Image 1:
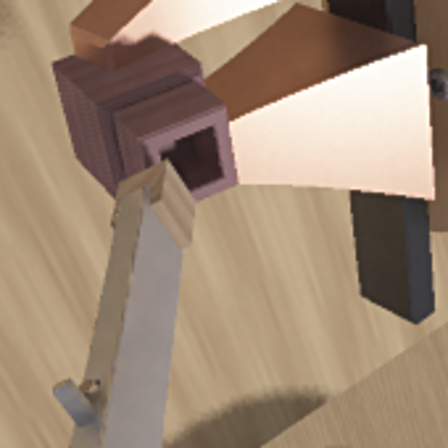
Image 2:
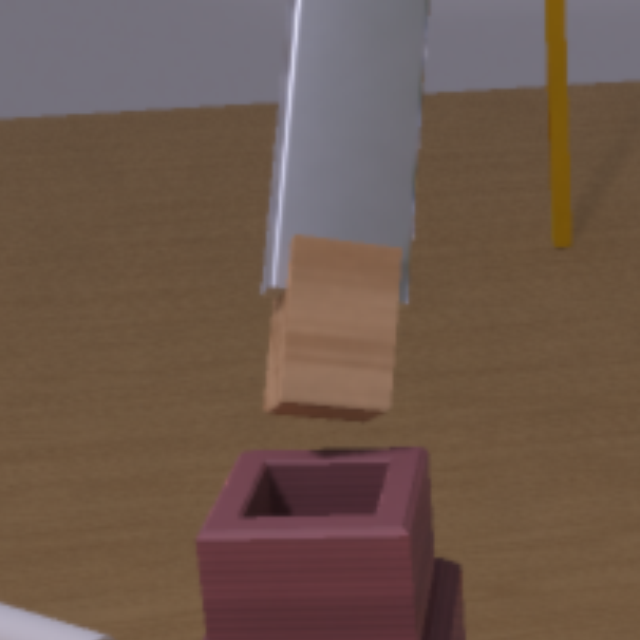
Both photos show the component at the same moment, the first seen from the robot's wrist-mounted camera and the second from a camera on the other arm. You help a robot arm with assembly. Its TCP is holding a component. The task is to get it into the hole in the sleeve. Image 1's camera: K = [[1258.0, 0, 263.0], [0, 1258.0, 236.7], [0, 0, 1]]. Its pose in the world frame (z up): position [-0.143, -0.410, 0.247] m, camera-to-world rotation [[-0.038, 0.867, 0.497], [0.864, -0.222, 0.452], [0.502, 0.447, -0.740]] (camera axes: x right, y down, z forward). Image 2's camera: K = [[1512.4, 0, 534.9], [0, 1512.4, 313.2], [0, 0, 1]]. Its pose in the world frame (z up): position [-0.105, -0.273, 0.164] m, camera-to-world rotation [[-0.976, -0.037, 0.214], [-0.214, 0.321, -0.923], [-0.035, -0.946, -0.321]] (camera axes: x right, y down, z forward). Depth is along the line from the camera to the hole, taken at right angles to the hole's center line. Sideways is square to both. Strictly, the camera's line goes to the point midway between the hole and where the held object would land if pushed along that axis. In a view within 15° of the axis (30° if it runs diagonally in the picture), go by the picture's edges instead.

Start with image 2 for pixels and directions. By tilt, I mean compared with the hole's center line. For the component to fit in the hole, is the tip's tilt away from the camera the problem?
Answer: No
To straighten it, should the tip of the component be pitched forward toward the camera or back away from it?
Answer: The tip should be pitched back away from the camera.
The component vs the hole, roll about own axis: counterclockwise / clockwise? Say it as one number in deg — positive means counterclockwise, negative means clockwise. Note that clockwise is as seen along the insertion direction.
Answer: 20
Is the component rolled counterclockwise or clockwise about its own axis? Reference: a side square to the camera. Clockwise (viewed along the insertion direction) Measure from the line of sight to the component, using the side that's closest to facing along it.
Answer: counterclockwise
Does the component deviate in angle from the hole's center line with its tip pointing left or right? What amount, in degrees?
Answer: left, 9 deg
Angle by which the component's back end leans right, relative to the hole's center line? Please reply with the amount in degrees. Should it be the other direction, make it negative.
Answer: 9
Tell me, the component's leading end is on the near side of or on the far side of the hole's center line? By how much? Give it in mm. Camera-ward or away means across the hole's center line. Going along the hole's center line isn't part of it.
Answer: far side, 6 mm
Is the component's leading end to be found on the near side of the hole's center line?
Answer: no
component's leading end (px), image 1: (158, 190)
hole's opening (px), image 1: (192, 163)
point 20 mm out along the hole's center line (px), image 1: (275, 238)
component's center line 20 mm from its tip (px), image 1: (142, 285)
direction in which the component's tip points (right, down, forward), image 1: [0.01, -0.52, 0.85]
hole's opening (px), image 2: (318, 486)
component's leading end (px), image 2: (325, 412)
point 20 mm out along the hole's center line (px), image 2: (289, 142)
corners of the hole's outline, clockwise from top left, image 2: (266, 461), (389, 458), (374, 512), (241, 515)
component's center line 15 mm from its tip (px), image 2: (344, 174)
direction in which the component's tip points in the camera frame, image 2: [-0.05, 0.98, -0.20]
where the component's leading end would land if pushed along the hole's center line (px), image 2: (328, 446)
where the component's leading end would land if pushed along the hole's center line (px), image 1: (149, 182)
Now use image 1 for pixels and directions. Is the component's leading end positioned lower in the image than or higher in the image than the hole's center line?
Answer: lower
